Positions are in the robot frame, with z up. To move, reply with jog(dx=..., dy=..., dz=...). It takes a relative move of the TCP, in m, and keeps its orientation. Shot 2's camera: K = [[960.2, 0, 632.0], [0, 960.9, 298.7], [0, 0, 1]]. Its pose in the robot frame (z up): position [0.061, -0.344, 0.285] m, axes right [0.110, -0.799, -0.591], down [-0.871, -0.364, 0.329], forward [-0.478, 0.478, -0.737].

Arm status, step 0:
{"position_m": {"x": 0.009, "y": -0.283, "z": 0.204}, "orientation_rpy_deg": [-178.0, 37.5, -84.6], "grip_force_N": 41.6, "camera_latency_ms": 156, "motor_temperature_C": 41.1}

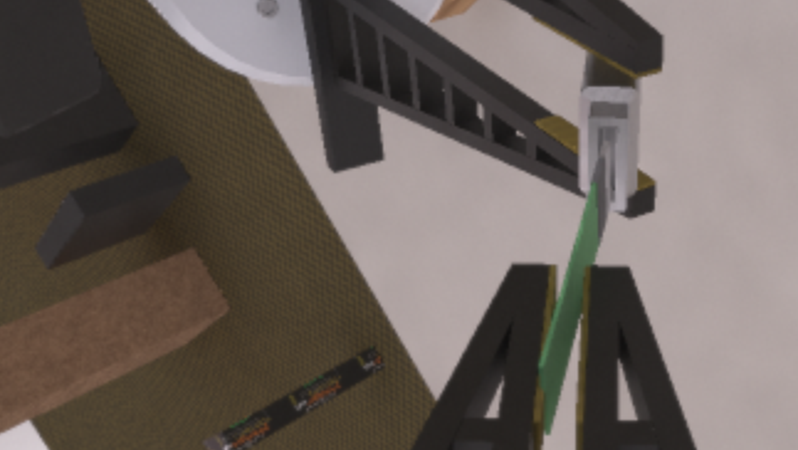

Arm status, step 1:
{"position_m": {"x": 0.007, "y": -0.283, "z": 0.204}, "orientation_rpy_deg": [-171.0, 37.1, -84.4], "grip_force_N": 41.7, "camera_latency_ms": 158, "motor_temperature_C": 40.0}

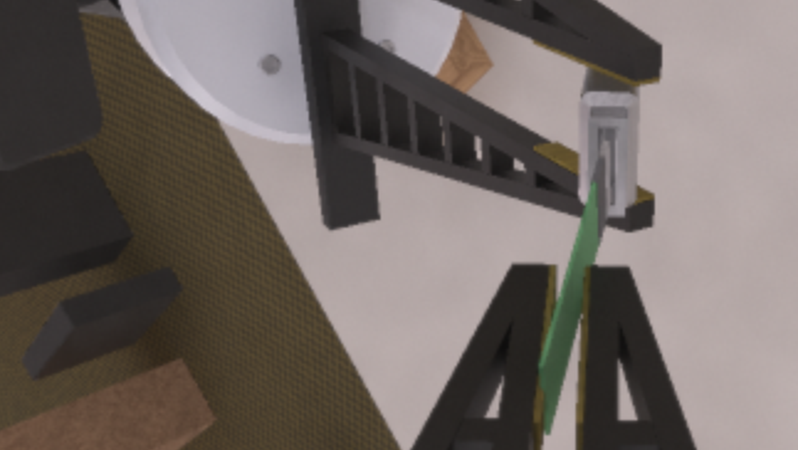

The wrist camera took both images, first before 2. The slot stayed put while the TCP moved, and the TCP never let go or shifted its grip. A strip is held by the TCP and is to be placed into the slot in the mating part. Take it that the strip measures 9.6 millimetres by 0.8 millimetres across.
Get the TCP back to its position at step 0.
jog(dx=0.002, dy=0.000, dz=0.000)
